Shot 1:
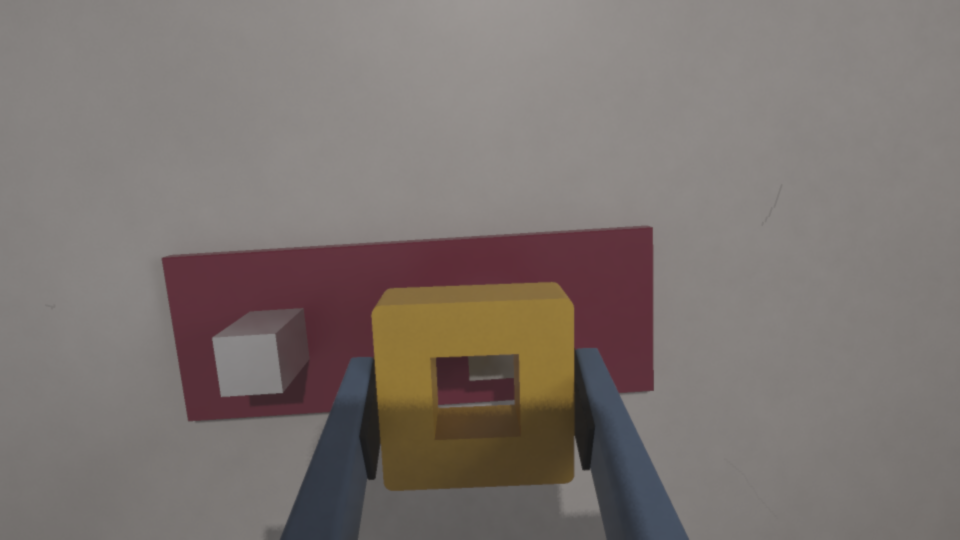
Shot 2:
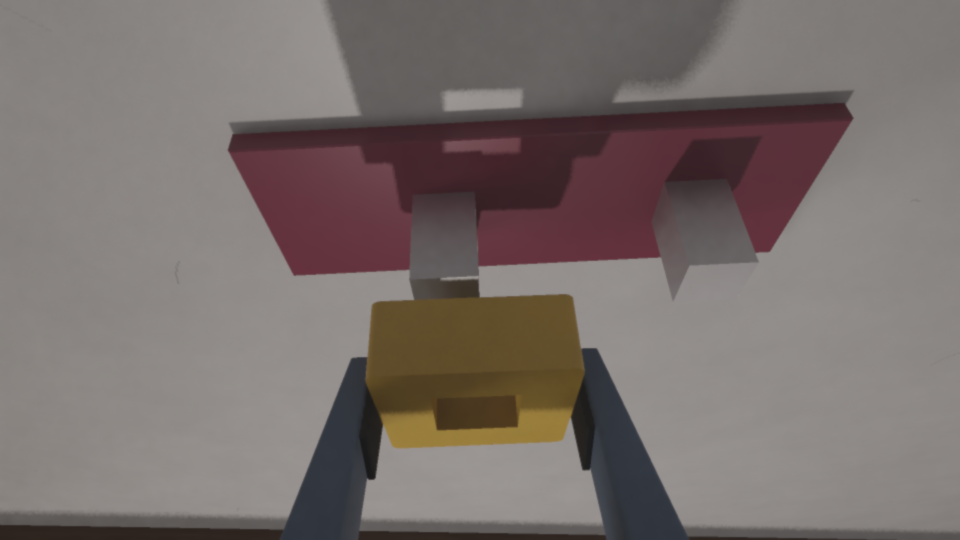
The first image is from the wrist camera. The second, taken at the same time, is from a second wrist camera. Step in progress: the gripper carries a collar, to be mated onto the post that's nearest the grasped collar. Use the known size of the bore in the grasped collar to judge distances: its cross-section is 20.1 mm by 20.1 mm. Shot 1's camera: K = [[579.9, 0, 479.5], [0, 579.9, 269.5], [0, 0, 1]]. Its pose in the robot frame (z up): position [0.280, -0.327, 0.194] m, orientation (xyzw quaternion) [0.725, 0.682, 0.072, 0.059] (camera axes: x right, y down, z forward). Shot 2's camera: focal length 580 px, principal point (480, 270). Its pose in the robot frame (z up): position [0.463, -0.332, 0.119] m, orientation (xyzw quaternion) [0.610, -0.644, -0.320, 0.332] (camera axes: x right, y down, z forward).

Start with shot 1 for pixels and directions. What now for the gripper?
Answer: Shift the collar 6.9 mm right. Then slide it straight on.
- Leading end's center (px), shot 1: (475, 369)
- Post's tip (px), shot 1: (498, 349)
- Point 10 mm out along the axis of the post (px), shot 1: (500, 361)
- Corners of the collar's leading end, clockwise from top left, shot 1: (382, 288), (560, 281), (562, 446), (393, 453)
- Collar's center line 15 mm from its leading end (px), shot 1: (476, 392)
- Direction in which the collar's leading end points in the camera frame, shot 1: [-0.02, -0.18, 0.98]
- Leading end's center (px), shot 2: (474, 344)
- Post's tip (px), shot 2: (446, 296)
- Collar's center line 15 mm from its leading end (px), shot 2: (476, 401)
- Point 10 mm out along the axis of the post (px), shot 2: (446, 329)
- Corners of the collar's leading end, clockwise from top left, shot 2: (369, 300), (574, 292), (554, 378), (396, 385)
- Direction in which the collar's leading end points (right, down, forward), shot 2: [-0.04, -0.82, 0.57]
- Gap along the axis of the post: 14.9 mm
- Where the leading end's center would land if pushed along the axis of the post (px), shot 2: (472, 294)
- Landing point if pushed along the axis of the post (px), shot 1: (474, 351)
